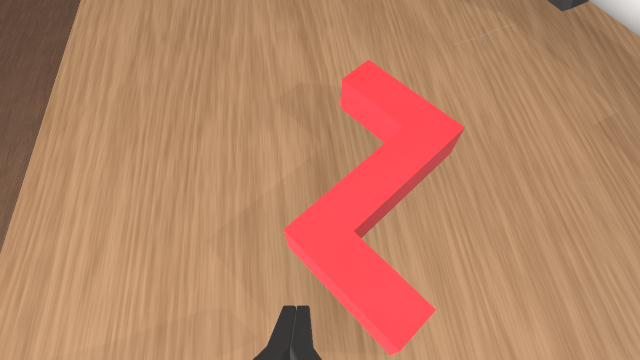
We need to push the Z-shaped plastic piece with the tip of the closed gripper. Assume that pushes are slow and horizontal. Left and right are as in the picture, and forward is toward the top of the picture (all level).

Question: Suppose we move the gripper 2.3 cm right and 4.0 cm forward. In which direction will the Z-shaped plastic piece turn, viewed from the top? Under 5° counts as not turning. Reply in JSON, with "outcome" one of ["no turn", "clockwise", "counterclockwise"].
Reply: {"outcome": "no turn"}

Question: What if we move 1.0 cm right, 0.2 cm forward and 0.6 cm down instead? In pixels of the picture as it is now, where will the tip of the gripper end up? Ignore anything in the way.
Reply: [327, 318]

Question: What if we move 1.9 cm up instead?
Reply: [291, 314]

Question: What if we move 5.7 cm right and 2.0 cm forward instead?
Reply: [455, 264]

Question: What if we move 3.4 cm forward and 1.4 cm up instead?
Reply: [296, 213]
